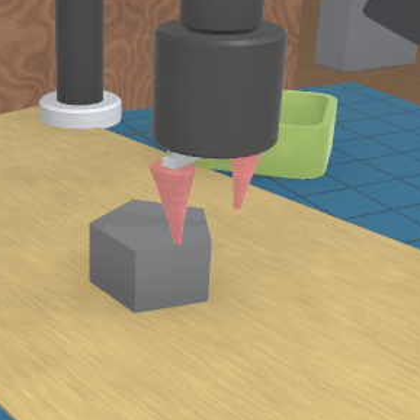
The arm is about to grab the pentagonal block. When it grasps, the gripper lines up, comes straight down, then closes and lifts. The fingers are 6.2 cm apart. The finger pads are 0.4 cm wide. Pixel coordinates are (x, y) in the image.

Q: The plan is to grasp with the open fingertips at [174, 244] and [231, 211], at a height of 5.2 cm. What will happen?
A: The fingers miss it, and close on air.
